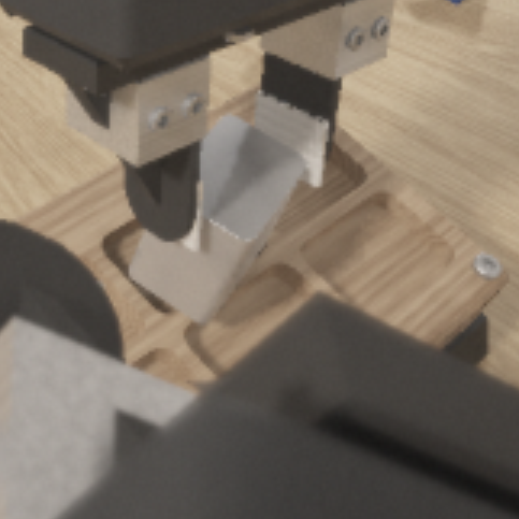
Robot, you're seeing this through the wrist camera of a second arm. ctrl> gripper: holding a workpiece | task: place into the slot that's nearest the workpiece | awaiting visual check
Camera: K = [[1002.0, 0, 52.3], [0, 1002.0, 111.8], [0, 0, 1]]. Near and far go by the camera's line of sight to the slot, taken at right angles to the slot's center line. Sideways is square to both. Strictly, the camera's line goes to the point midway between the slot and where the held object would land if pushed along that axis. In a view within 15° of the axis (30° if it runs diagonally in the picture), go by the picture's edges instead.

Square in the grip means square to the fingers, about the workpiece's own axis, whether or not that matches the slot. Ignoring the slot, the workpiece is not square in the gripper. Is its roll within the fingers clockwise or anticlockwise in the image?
Anticlockwise
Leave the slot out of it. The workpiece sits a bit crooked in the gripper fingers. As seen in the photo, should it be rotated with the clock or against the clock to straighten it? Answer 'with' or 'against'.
with
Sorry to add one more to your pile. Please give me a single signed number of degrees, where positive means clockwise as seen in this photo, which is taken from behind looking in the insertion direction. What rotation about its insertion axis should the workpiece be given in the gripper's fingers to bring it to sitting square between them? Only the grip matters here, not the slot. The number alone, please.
20
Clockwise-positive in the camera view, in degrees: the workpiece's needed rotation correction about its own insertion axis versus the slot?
16°
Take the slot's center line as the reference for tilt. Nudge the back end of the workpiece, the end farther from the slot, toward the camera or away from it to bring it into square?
Toward the camera
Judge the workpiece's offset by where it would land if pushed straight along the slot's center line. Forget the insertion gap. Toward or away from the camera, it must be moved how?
Away from the camera
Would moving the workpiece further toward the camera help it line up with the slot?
No
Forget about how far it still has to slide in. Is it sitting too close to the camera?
Yes
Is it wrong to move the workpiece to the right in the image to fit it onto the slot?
Yes
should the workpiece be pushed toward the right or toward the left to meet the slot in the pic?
toward the left
